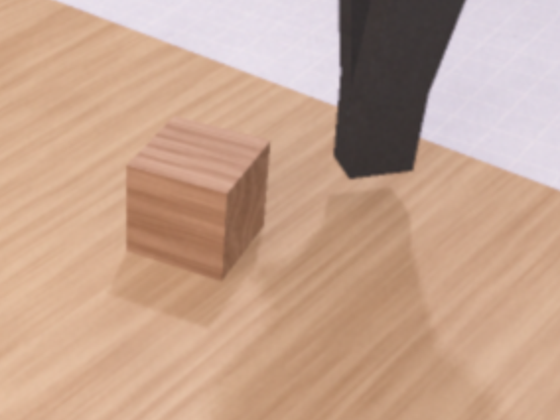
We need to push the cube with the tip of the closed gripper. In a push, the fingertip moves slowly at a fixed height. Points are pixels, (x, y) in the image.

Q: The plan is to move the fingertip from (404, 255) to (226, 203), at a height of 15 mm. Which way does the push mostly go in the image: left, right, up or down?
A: left

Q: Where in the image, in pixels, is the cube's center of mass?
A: (197, 196)

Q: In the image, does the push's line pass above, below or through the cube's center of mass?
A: Through it

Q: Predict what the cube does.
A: It slides along with almost no turn.
